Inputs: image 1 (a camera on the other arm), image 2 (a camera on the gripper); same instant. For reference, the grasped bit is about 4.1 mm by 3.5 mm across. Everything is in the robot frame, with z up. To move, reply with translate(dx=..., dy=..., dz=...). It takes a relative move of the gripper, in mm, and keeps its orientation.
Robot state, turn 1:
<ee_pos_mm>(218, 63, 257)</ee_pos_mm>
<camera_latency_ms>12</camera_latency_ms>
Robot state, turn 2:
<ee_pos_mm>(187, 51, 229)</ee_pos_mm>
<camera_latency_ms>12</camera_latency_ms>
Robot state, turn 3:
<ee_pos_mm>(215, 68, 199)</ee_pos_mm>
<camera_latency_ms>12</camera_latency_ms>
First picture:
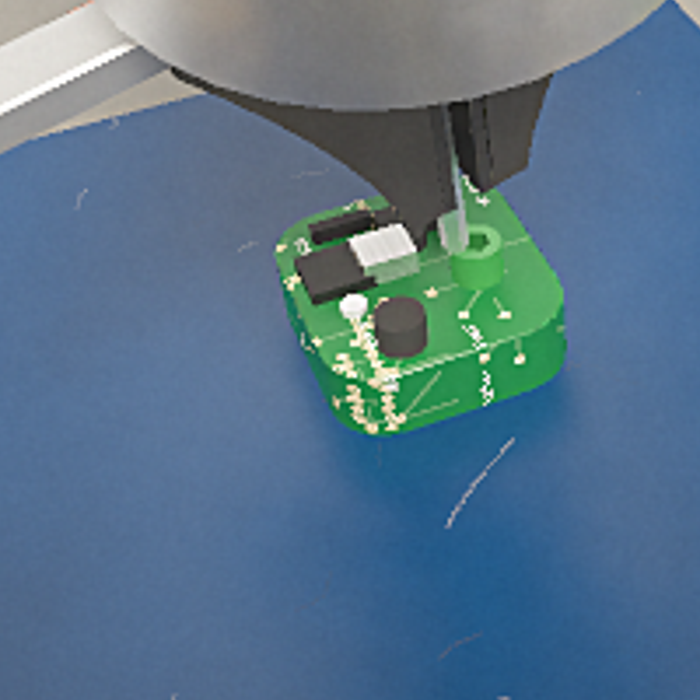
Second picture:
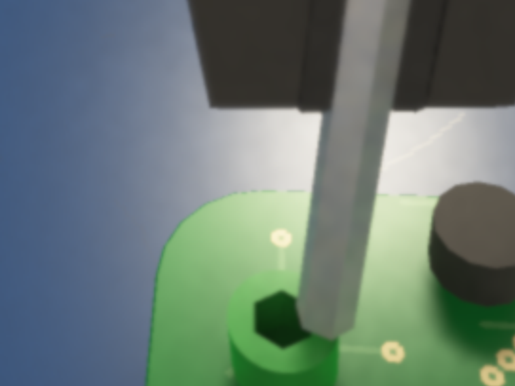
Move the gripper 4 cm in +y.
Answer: translate(dx=0, dy=40, dz=0)
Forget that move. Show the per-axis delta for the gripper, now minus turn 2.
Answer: (28, 17, -30)
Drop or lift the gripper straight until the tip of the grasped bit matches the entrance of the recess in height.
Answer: translate(dx=0, dy=0, dz=-1)
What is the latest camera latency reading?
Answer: 12 ms
